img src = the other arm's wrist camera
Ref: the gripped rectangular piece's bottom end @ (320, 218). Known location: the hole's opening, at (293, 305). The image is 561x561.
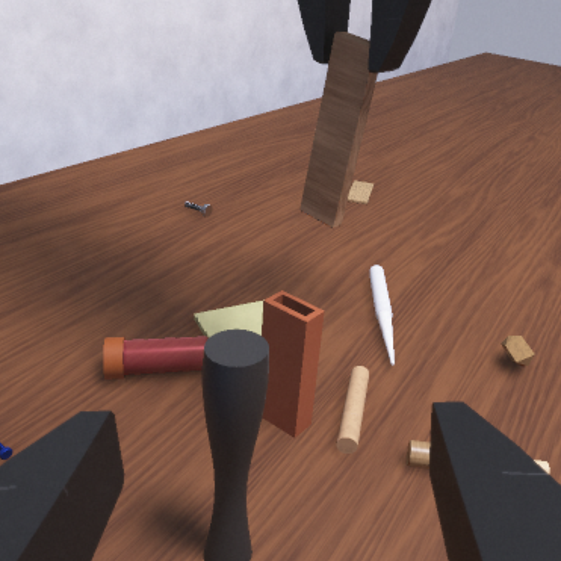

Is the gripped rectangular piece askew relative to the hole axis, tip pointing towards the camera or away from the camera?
Away
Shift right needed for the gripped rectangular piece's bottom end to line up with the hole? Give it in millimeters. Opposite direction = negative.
-8.7
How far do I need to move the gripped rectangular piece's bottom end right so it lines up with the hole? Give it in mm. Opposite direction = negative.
-8.7
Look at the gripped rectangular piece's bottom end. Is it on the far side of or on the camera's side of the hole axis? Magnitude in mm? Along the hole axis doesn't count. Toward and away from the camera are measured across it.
10.3 mm to the far side
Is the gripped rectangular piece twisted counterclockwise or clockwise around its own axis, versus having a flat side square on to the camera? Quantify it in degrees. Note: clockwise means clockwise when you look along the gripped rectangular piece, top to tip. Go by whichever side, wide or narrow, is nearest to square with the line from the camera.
32 degrees clockwise
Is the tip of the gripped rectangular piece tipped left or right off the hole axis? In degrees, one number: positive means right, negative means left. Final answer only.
-6
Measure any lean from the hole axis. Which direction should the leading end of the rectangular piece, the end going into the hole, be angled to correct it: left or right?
right
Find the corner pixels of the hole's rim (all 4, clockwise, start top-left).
(272, 299), (282, 294), (315, 310), (305, 316)
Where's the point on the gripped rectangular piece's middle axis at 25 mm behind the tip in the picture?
(330, 171)
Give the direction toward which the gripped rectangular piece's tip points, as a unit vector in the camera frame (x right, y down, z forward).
[-0.21, 0.84, 0.50]
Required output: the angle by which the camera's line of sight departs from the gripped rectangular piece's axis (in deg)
63
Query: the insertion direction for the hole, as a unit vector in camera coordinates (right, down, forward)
[-0.12, 0.89, 0.44]
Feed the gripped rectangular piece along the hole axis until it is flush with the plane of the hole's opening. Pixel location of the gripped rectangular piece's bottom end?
(312, 296)
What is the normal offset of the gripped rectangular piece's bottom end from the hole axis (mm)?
13.5
